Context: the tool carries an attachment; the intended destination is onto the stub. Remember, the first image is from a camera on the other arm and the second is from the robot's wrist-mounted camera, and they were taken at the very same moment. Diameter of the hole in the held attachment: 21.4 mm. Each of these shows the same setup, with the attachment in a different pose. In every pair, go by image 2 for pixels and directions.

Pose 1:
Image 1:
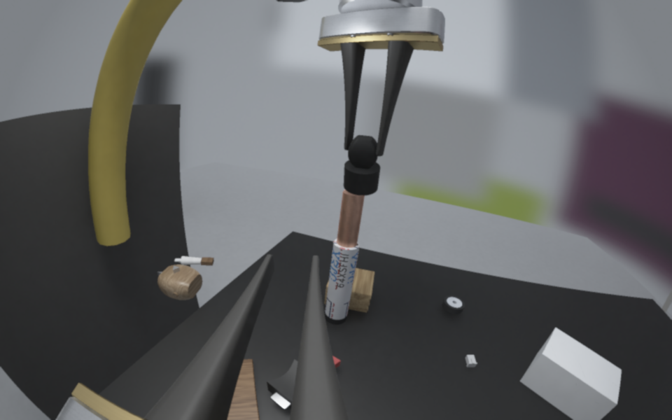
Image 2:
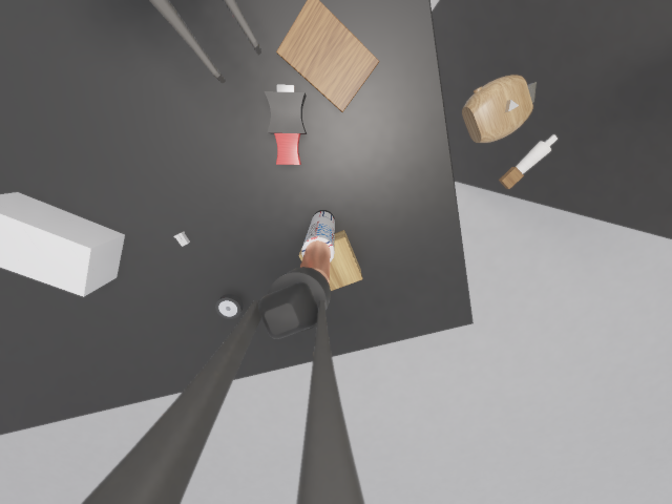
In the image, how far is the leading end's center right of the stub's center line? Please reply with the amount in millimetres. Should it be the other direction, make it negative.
-3.6
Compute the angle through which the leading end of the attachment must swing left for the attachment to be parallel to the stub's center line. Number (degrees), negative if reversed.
8
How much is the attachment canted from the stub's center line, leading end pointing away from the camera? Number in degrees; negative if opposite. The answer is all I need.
15
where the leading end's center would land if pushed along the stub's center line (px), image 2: (305, 287)
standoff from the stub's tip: 6.7 mm

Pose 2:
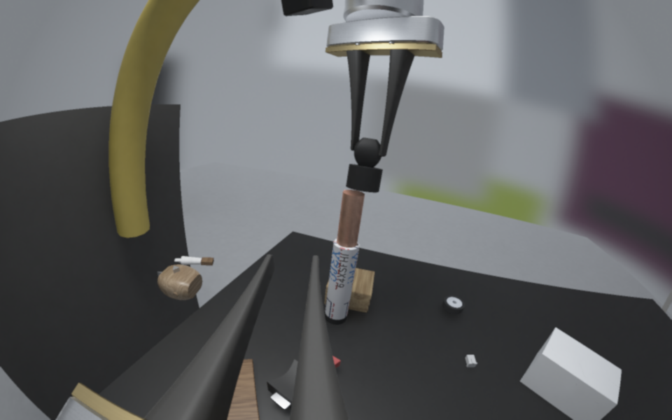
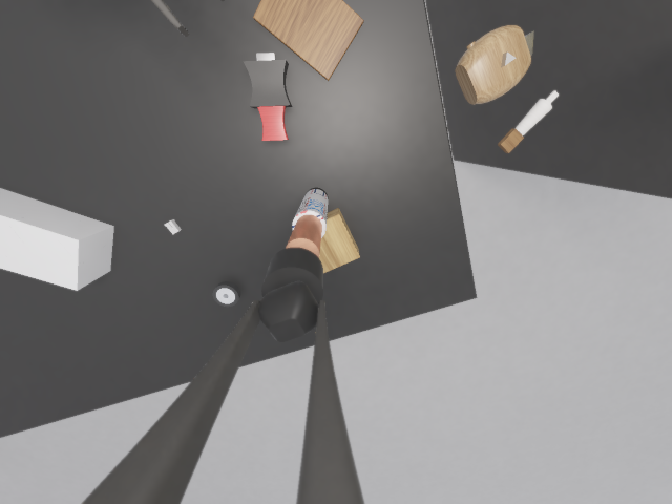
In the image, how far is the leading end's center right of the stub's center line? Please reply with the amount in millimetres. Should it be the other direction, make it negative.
-0.8
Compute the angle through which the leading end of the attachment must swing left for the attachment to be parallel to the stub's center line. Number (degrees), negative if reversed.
-4
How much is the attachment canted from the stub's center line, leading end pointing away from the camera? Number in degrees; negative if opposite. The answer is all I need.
-5
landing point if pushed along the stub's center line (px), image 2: (297, 268)
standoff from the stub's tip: 3.4 mm

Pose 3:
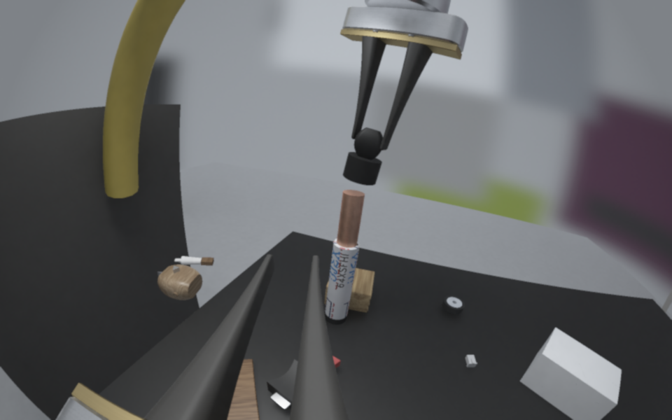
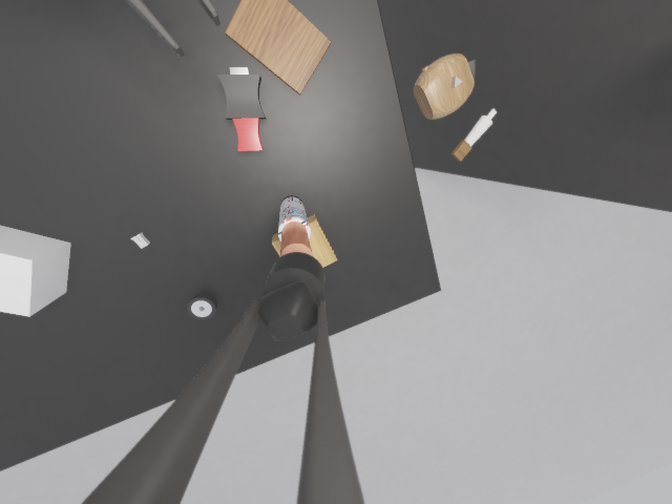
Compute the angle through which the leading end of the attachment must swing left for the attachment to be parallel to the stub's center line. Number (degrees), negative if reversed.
9
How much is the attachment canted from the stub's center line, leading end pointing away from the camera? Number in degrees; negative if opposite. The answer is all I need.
0
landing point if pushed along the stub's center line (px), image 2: (297, 267)
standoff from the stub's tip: 12.7 mm

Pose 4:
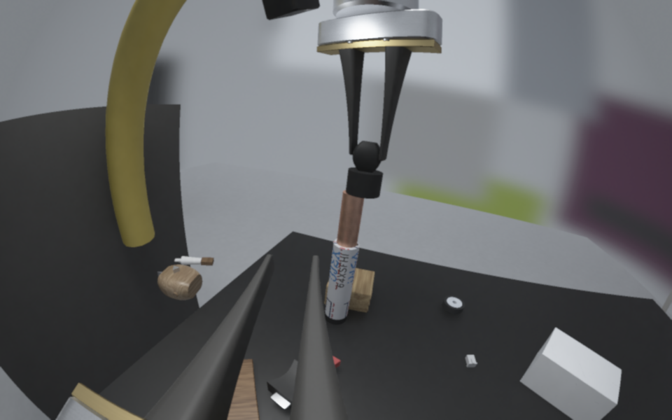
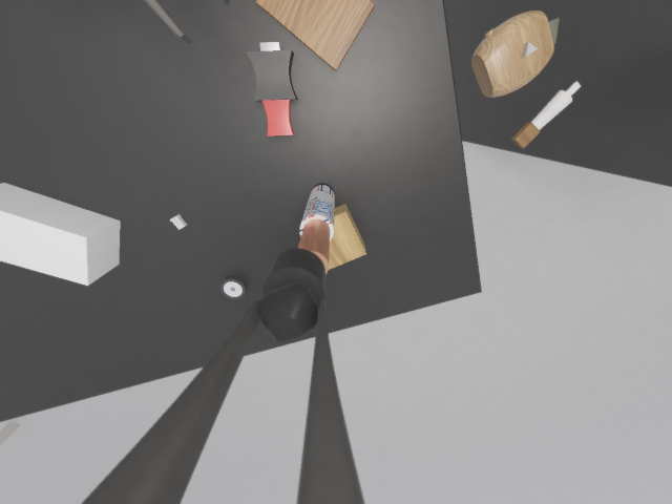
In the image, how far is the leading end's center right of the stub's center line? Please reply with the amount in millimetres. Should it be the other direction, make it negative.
-6.5
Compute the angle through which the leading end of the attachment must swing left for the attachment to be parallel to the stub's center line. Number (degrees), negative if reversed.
0
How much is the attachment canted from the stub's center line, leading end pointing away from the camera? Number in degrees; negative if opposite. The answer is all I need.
0
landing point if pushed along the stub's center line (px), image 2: (299, 271)
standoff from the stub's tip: 0.8 mm
